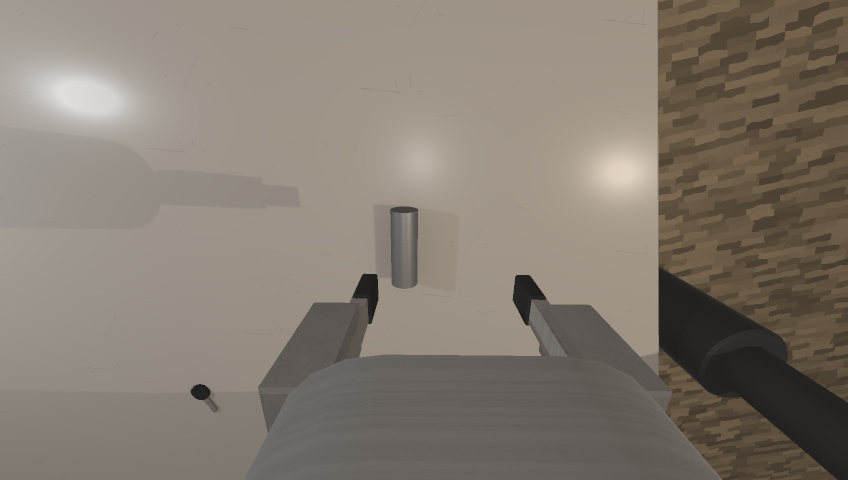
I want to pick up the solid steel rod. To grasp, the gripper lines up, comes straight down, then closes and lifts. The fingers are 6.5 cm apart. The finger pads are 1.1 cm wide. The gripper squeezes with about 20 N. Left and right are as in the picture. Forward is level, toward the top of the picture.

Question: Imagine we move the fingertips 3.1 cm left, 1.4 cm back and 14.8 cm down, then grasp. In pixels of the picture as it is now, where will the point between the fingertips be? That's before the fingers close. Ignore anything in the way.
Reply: (402, 226)

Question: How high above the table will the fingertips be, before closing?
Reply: 0.8 cm

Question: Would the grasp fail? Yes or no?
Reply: No
